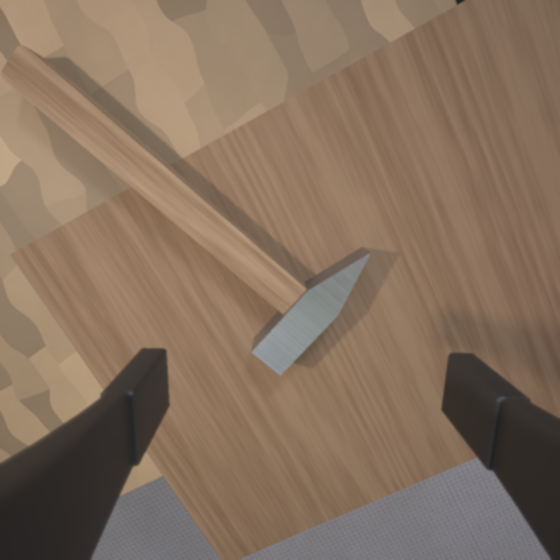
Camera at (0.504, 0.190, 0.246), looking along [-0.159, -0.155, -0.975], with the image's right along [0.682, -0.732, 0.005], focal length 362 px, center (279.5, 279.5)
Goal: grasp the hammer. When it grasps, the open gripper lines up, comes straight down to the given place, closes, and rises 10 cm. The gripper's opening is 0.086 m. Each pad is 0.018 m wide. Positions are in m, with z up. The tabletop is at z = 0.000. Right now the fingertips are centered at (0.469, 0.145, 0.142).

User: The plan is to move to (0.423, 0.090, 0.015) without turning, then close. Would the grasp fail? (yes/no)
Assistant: yes
